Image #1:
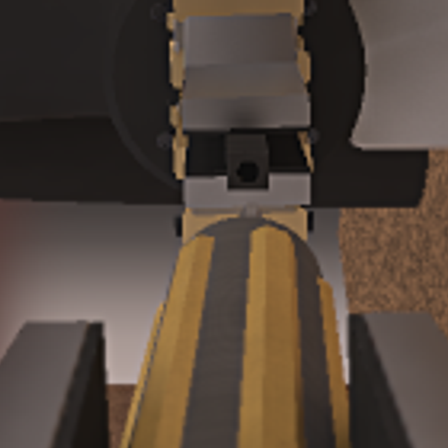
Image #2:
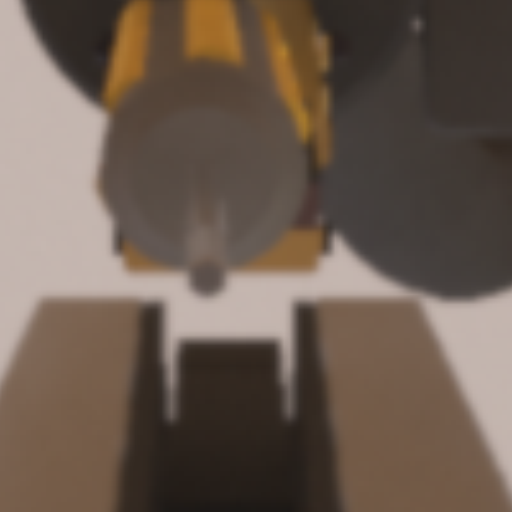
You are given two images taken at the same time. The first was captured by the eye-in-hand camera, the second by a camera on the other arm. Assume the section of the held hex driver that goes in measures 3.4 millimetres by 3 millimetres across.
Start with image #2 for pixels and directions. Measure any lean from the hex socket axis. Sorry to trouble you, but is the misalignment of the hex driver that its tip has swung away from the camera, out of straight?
No
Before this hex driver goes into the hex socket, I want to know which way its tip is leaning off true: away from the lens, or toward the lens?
Toward the lens
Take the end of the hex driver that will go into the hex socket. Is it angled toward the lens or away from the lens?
Toward the lens
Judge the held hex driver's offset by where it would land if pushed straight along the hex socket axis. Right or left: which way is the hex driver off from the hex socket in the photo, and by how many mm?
Left, 1.6 mm
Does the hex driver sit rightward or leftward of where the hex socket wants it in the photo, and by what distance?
Leftward, 1.6 mm
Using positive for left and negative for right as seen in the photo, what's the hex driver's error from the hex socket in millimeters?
+1.6 mm
